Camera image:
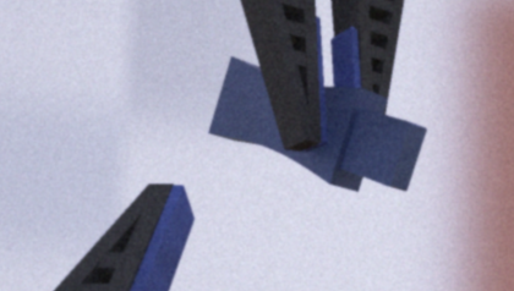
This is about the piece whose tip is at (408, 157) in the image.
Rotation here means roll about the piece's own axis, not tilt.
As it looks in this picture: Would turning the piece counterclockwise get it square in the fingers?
Yes
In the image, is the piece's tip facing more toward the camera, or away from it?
Toward
